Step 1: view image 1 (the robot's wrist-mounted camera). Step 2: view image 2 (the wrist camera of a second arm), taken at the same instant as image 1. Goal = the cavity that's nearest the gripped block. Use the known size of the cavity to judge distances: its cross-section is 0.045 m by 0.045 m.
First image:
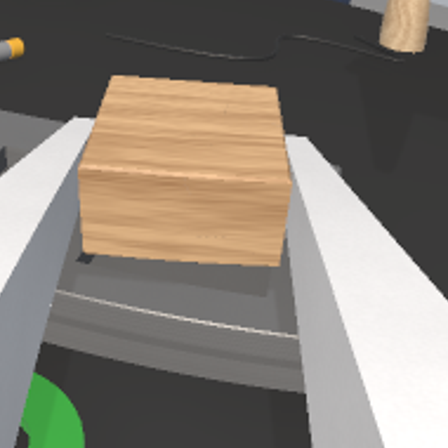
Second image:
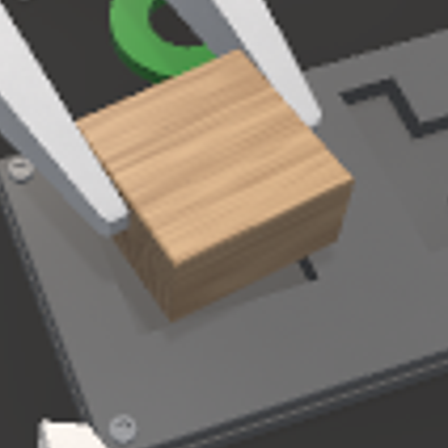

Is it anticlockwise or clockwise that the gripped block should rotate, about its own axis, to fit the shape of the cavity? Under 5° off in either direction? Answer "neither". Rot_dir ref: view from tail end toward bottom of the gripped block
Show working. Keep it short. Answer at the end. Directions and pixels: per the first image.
Across its bottom, its midline runs from [101, 197] to [269, 209]
Matched to the cavity, that would run from [105, 189] to [269, 218]
So it's rolled about 10° anticlockwise
So: clockwise
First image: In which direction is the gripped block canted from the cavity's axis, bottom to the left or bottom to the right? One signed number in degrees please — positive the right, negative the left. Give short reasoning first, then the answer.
Bottom at [185, 204]
20 mm back along its center line: [189, 137]
If it were straight, that would be at [190, 134]
The difference has a component of 1.3 px to the left
At about 4.19 px/mm, that's 1.3 / 4.19 = 0.3 mm
Its tail end leans asin(0.3 / 20) = 1° that way, so its bottom points to the right
So: 1
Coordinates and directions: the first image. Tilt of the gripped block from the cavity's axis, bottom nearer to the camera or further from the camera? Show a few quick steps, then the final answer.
Bottom at [185, 204]
20 mm back along its center line: [189, 137]
If it were straight, that would be at [190, 134]
The difference has a component of 3.2 px nearer to the camera
At about 1.82 px/mm, that's 3.2 / 1.82 = 1.8 mm
Its tail end leans asin(1.8 / 20) = 5° that way, so its bottom points further from the camera
So: further
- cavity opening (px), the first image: [188, 228]
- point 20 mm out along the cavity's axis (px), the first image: [193, 161]
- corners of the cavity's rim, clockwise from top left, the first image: [130, 173], [282, 198], [266, 297], [75, 261]
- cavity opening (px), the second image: [193, 227]
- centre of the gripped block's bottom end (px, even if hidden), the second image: [202, 213]
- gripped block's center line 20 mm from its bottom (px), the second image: [208, 162]
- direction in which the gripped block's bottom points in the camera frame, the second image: [0.05, 0.54, 0.84]
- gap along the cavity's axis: 6.8 mm
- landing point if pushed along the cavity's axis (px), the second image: [199, 227]
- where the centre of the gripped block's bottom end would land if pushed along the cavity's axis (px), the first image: [184, 226]
